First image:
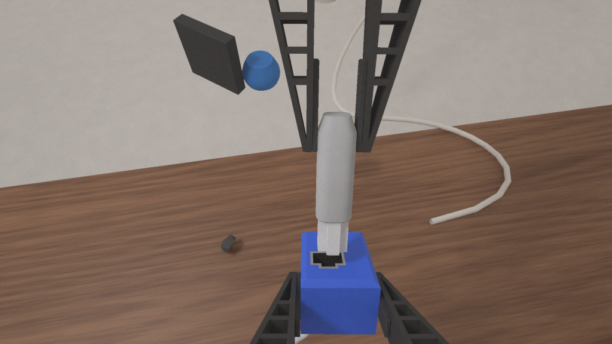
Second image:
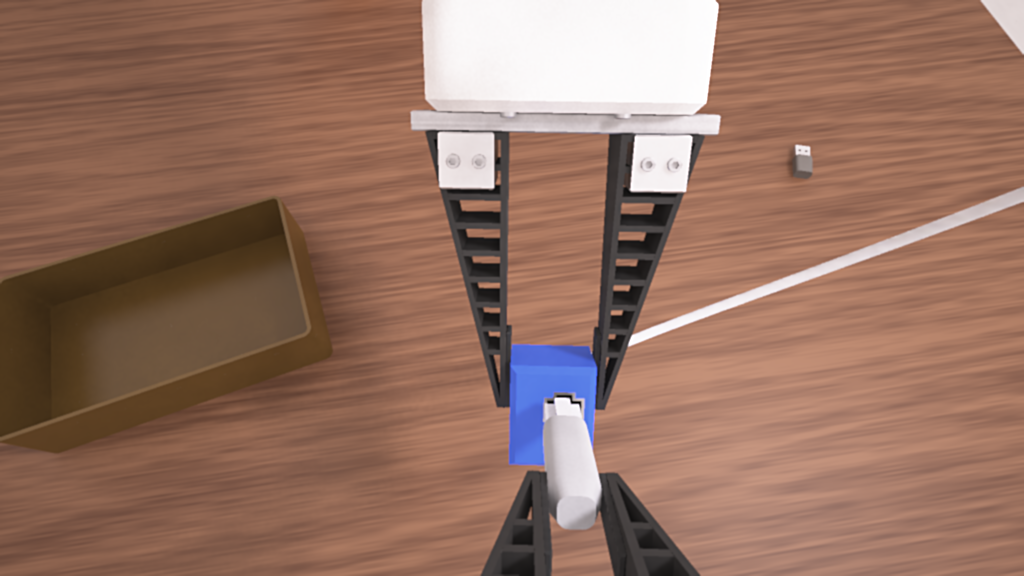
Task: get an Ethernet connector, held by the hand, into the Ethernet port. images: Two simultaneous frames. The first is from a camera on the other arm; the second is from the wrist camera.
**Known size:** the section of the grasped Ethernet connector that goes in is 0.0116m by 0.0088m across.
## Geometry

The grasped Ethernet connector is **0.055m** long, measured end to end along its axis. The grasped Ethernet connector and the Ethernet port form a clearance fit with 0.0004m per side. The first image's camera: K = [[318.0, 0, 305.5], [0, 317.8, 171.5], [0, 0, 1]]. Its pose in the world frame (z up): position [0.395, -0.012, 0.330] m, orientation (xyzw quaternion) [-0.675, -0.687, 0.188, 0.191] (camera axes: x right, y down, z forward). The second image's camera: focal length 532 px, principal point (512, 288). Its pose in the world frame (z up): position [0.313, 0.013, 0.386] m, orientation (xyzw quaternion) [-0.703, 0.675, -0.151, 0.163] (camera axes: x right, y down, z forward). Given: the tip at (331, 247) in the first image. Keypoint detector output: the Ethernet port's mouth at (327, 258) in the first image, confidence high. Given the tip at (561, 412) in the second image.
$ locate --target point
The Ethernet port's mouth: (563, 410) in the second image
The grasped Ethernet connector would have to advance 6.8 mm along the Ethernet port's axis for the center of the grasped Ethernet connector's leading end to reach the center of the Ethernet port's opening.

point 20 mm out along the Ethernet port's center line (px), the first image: (329, 216)
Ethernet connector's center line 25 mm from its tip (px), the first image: (334, 192)
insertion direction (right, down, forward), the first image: [-0.01, 0.94, 0.35]
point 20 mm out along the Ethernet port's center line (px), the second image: (568, 437)
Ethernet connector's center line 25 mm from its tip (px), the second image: (567, 450)
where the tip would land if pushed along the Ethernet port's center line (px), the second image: (560, 404)
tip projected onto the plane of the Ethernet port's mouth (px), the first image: (331, 261)
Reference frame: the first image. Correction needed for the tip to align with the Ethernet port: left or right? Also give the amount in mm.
1.6 mm left
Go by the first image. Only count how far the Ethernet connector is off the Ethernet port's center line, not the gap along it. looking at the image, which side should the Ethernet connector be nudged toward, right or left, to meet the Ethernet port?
left
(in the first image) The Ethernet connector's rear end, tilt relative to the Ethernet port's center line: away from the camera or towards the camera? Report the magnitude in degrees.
0.0°
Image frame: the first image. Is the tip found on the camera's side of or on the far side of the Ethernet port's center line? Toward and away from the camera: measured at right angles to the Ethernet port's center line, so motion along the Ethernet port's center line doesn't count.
camera's side
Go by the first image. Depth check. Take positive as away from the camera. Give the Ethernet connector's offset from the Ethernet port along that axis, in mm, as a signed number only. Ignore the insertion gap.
-2.2
